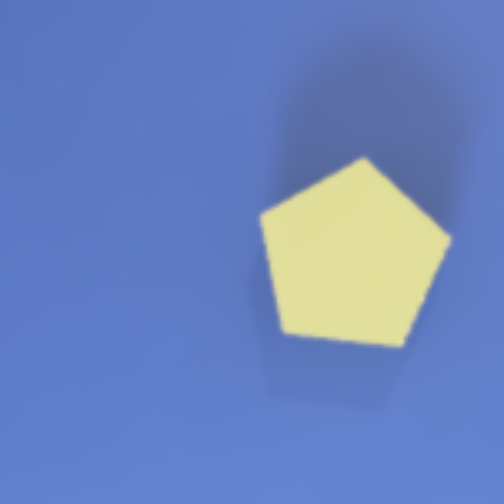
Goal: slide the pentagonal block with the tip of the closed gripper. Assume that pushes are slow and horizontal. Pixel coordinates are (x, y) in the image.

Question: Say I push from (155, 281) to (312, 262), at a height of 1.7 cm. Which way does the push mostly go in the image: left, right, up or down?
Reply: right

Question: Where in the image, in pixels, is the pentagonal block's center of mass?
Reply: (353, 260)

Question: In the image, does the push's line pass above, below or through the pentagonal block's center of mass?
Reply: Through it

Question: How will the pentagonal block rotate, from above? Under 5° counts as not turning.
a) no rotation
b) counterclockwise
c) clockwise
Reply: a
